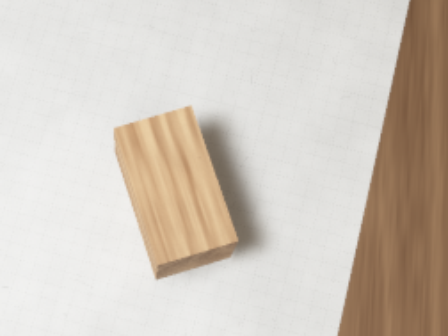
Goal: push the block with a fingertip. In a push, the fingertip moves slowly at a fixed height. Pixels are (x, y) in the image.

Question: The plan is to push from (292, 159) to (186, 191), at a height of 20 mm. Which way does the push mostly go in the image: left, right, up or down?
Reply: left

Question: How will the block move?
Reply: It slides along with almost no turn.
